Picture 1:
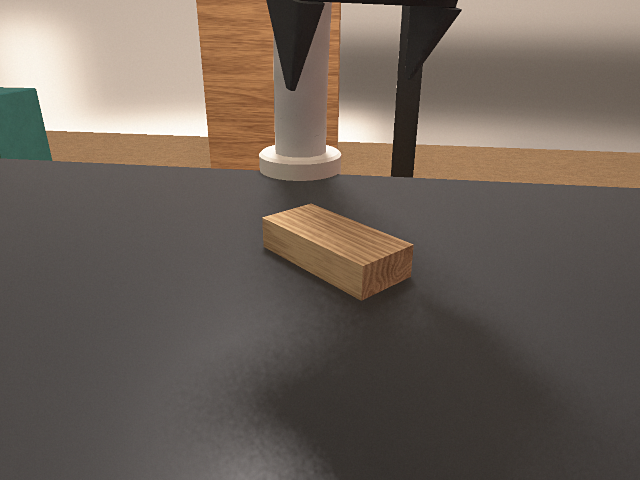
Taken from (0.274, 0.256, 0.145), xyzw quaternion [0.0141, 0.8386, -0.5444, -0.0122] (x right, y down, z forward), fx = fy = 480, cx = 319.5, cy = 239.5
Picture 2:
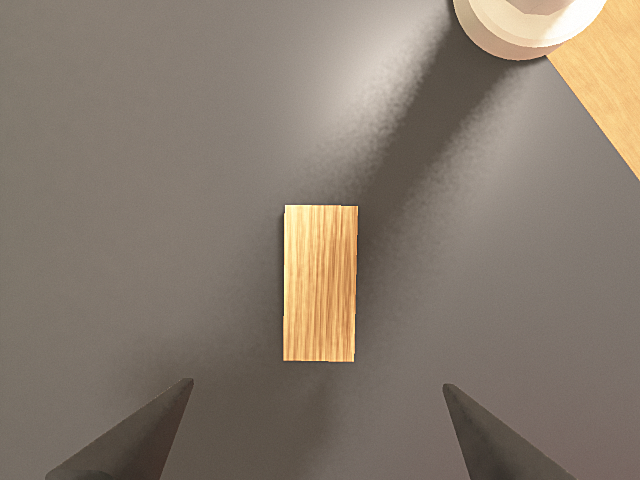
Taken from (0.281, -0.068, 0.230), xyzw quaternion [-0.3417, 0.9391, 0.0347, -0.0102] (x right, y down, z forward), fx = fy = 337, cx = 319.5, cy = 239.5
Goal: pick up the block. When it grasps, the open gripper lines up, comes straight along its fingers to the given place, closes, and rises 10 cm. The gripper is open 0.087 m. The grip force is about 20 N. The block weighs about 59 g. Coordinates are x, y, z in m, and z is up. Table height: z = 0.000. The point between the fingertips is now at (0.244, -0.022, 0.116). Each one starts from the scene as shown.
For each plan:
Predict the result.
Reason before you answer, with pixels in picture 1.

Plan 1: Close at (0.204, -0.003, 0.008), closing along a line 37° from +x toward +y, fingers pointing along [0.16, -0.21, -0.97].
Open fingertips: (367, 293) and (460, 251)
Their height above the table: 0.008 m
Way in: clear.
Between the pads: nothing. They close 0.004 m to the side of it.
Answer: The fingers miss it, and close on air.

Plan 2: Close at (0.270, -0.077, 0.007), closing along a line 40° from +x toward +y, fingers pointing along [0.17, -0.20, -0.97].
Open fingertips: (260, 242) and (349, 213)
Their height above the table: 0.007 m
Way in: clear.
The fingers overlap it by 0.016 m from their tips.
Width at the pads: 0.046 m
Once gripped, the pads press on it about 5° from head-on.
Weight: about 59 g
Center of mass: (332, 245)
The pads can hold that.
Answer: It's held firmly, and lifts cleanly.

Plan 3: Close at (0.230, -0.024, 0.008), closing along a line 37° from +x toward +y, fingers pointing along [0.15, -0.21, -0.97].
Open fingertips: (318, 276) and (415, 239)
Their height above the table: 0.008 m
Way in: clear.
The fingers overlap it by 0.016 m from their tips.
Width at the pads: 0.046 m
Once gripped, the pads press on it about 10° from head-on.
Weight: about 59 g
Center of mass: (332, 245)
The pads can hold that.
Answer: It's held firmly, and lifts cleanly.
